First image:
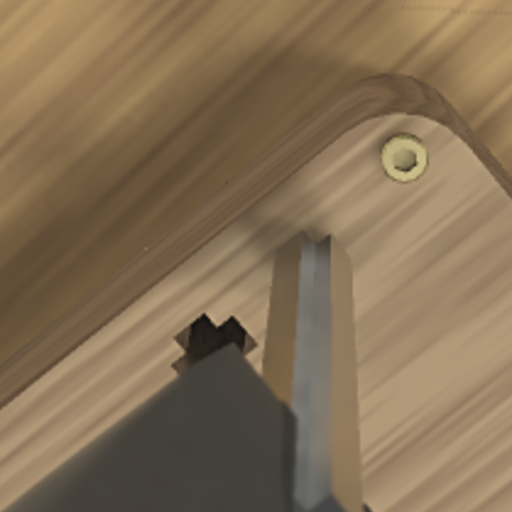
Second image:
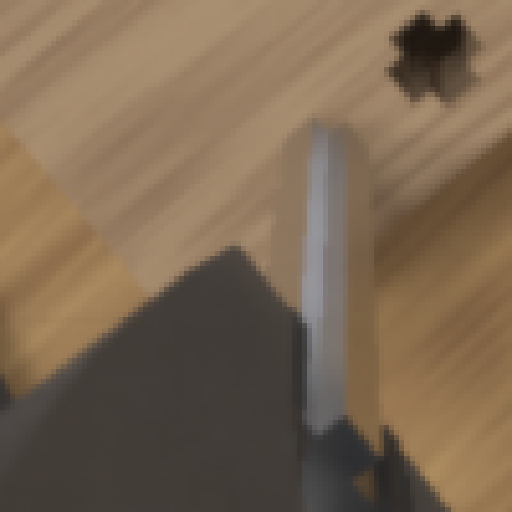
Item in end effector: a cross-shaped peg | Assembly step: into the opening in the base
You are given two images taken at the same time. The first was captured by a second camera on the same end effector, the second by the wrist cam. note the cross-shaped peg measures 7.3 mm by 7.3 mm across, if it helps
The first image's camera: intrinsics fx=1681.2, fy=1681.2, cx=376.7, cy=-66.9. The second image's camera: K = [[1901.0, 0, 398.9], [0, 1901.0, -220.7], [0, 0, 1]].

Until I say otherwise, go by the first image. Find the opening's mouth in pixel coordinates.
[214, 355]
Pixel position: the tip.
[311, 268]
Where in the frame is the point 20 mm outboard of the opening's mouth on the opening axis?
[201, 436]
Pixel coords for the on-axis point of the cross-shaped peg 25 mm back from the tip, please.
[308, 353]
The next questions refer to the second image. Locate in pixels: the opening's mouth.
[435, 58]
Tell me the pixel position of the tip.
[324, 159]
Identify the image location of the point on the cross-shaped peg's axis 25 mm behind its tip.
[320, 255]
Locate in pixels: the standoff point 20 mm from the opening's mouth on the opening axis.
[443, 115]
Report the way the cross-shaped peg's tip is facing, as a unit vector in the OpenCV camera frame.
[-0.03, -0.08, 1.00]
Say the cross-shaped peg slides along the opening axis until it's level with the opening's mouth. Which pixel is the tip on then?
[324, 158]
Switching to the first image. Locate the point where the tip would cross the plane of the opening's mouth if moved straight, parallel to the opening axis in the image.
[311, 267]
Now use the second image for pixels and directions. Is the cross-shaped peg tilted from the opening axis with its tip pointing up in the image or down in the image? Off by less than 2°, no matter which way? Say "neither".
neither
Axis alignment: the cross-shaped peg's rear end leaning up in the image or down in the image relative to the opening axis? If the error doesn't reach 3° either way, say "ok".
ok
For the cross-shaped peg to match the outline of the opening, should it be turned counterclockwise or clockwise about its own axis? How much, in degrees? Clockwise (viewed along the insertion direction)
2° counterclockwise
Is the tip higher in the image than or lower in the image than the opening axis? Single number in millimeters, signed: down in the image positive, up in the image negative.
8.8
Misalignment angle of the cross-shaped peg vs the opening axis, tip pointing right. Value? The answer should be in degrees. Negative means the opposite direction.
-1
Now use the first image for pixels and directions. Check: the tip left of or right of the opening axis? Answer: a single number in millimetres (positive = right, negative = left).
8.9
